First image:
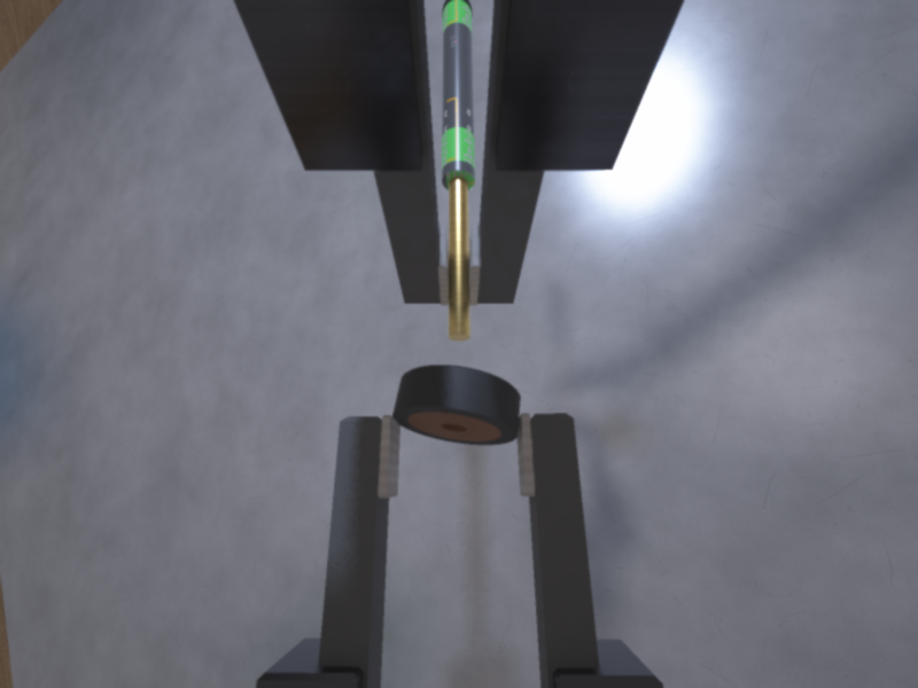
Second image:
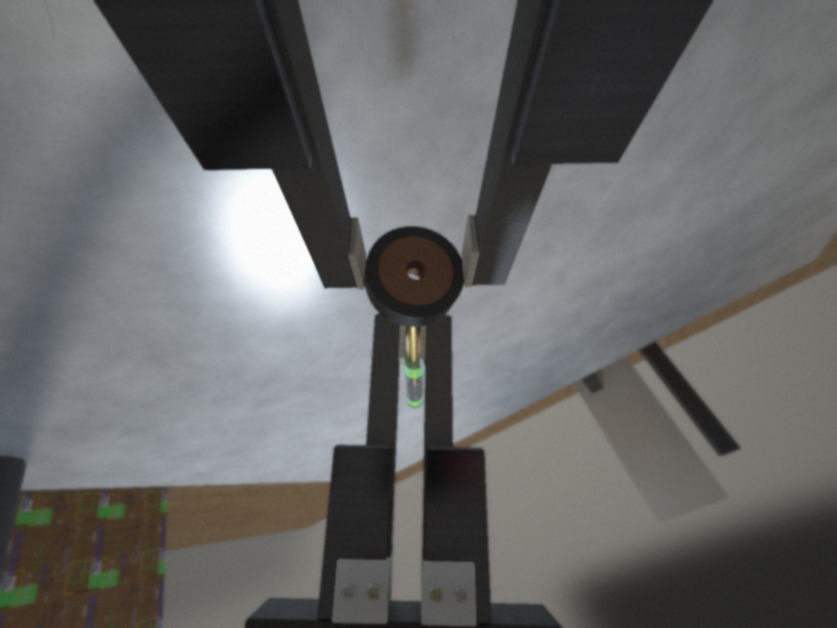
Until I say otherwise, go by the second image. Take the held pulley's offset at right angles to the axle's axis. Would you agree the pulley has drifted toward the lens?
No

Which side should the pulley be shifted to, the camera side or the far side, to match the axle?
The camera side, 1 mm.

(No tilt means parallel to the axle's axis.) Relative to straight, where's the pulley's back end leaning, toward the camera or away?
It's leaning toward the camera.

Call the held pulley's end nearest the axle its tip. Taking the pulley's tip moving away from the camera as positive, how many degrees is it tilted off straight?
10°

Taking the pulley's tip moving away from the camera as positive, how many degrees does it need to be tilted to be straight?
-10°

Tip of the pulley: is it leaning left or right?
Left.
